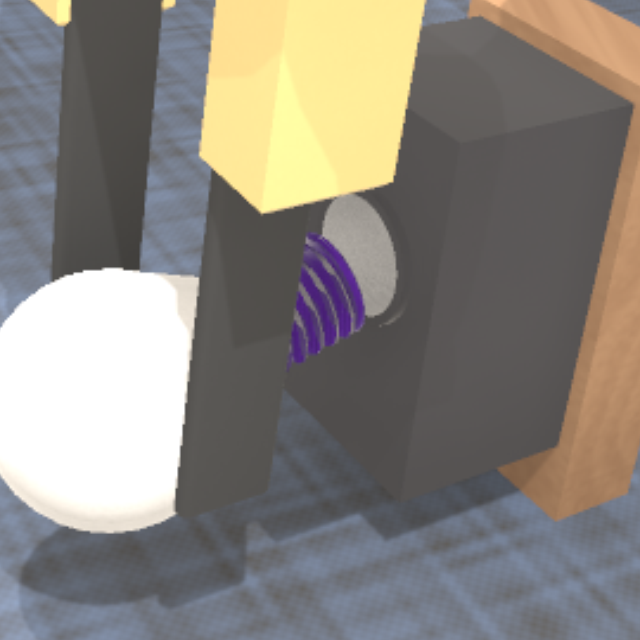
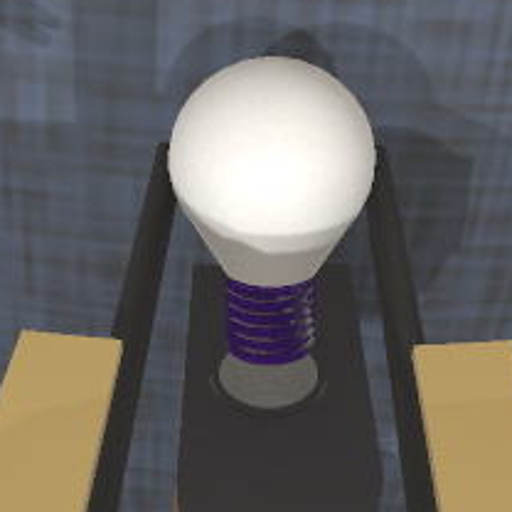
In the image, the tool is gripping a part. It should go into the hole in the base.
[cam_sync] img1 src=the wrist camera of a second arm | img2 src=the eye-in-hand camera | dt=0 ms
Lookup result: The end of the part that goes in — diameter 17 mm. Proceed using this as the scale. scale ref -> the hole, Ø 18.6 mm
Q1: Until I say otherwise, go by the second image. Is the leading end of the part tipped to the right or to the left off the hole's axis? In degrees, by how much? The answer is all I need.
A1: 1 degree right
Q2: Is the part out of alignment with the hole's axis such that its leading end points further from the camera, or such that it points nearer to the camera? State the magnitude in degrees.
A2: 15 degrees nearer
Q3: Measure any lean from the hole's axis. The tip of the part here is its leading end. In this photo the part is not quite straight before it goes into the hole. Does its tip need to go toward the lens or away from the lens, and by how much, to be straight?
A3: Away from the lens, 15°
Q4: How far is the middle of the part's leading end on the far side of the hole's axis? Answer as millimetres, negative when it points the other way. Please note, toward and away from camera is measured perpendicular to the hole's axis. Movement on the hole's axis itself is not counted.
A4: 4
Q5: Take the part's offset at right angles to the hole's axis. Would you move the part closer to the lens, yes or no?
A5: Yes
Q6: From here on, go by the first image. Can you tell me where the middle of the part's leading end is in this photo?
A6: (334, 280)
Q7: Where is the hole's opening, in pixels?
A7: (358, 255)
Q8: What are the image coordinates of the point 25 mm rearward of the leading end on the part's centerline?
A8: (191, 356)
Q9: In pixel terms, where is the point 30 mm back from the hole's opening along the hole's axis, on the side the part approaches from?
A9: (184, 300)
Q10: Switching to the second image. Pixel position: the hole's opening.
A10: (268, 372)
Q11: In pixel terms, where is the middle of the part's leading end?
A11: (269, 346)
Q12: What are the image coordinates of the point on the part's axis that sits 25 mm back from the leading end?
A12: (271, 228)
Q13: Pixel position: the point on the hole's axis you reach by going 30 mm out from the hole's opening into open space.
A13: (271, 253)
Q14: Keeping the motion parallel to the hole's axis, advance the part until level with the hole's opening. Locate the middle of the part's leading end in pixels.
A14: (268, 359)
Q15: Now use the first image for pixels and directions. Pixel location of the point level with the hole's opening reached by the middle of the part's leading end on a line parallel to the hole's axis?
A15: (354, 275)
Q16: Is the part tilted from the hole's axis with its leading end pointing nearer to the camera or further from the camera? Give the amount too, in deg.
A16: 10 degrees nearer
